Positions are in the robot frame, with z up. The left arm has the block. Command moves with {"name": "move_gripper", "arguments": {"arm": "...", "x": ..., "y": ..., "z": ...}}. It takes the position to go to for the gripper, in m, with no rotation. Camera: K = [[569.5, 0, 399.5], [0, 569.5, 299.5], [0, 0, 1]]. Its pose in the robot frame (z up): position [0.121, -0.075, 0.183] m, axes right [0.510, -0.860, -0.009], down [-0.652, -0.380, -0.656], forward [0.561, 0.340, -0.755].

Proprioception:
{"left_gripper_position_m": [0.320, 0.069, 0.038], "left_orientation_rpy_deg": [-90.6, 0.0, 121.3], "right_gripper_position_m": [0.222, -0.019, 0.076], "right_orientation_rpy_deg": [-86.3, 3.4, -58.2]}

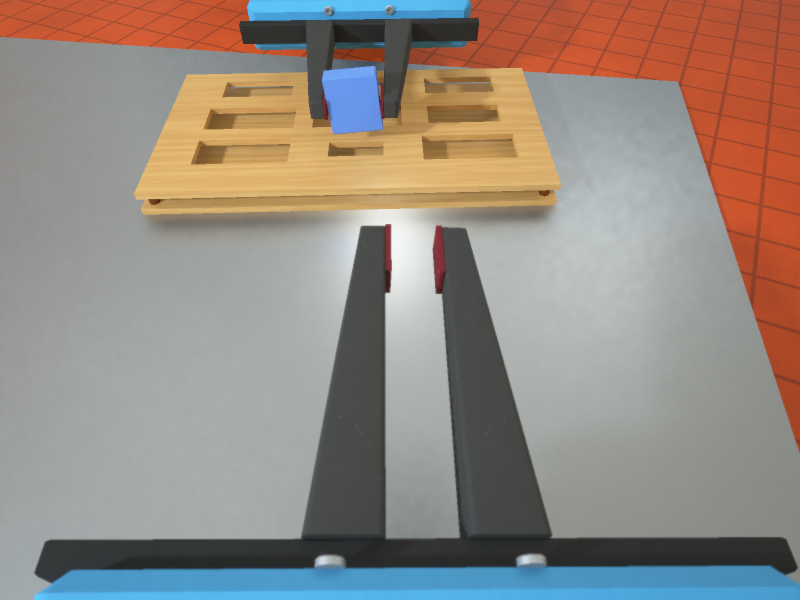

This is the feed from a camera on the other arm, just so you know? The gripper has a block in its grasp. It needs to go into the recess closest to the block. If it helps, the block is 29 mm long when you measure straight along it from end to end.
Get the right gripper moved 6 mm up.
{"name": "move_gripper", "arguments": {"arm": "right", "x": 0.222, "y": -0.019, "z": 0.082}}
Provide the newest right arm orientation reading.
[-86.3, 3.4, -58.2]
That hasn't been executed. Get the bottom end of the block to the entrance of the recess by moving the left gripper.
{"name": "move_gripper", "arguments": {"arm": "left", "x": 0.319, "y": 0.071, "z": 0.026}}
